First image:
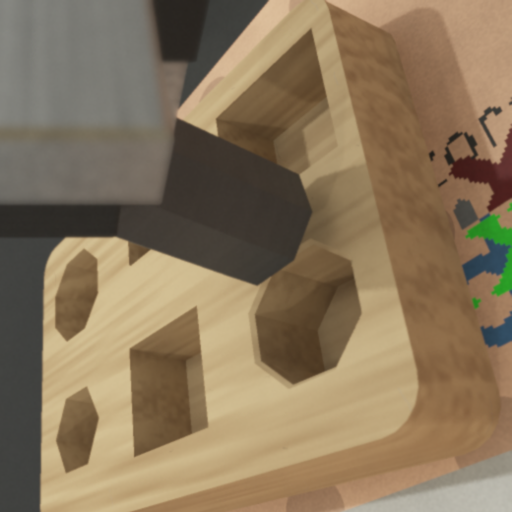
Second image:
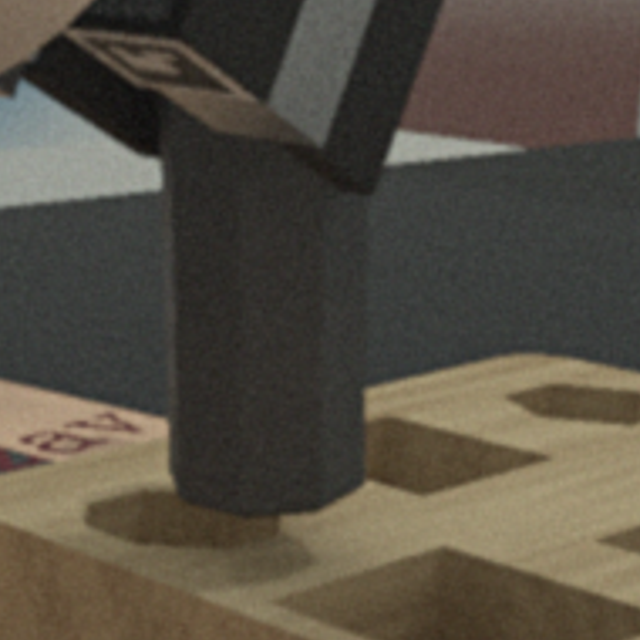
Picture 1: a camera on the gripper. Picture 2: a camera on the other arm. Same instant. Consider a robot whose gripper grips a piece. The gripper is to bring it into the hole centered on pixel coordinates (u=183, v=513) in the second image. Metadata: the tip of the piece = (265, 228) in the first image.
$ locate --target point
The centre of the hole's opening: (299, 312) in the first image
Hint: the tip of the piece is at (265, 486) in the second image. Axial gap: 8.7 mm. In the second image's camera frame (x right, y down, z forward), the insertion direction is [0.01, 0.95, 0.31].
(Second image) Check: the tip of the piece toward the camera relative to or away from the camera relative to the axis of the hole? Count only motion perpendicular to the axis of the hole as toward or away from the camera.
toward
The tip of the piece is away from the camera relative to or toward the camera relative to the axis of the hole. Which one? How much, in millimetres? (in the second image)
13 mm toward
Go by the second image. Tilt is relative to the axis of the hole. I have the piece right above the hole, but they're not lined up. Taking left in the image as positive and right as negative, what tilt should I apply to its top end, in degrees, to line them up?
-4°
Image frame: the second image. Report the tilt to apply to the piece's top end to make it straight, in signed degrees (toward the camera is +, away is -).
-4°
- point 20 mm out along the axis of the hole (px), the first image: (224, 292)
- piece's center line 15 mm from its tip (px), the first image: (214, 207)
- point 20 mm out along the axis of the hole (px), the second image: (189, 378)
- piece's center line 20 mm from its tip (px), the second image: (263, 344)
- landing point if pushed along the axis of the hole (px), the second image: (261, 547)
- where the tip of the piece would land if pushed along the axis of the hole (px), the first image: (296, 238)
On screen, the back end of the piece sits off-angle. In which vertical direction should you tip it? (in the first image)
Down
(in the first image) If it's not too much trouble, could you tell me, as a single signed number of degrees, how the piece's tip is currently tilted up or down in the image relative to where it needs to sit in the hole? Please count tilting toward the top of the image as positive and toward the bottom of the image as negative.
-3°
